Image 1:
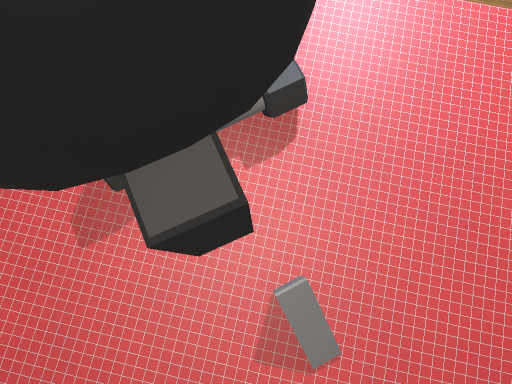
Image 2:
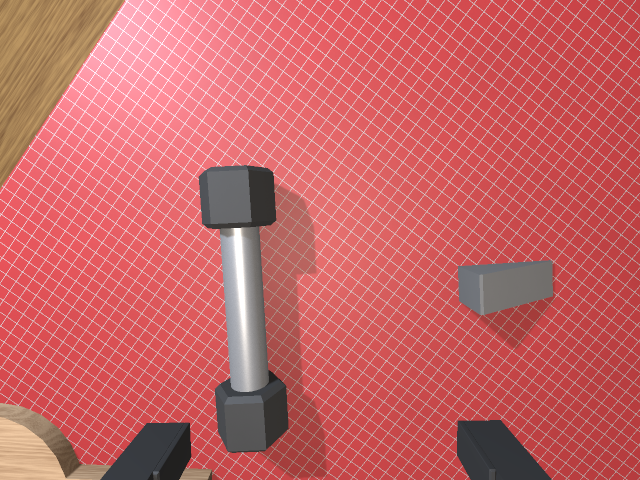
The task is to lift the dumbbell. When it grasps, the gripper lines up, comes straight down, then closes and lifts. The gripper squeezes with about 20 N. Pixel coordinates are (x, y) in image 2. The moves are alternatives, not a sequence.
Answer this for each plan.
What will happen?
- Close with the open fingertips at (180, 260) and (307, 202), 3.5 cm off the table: It slips out as the fingers close.
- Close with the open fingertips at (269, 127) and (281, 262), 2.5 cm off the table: It slips out as the fingers close.
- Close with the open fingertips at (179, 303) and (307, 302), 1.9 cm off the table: It's held firmly, and lifts cleanly.
